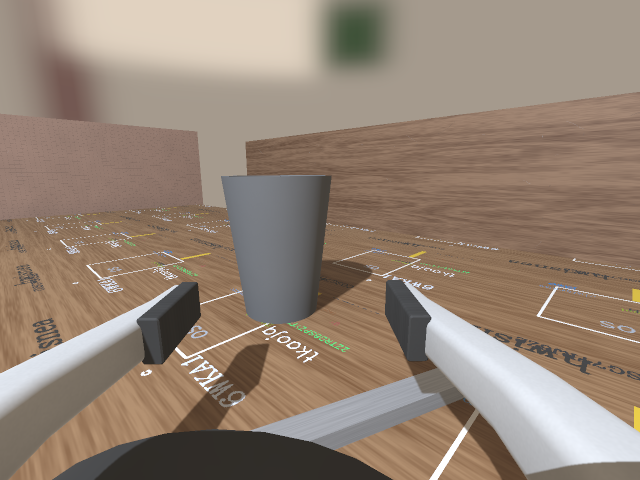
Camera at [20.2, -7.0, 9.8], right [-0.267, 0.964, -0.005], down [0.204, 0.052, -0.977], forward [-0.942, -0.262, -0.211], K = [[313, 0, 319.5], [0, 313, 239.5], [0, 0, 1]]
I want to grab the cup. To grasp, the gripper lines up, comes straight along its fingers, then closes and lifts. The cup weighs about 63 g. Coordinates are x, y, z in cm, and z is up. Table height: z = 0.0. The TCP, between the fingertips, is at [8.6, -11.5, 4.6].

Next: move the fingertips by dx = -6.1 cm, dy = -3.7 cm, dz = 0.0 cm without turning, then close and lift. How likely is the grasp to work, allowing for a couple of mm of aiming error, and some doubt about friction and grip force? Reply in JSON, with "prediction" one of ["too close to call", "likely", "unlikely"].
{"prediction": "unlikely"}
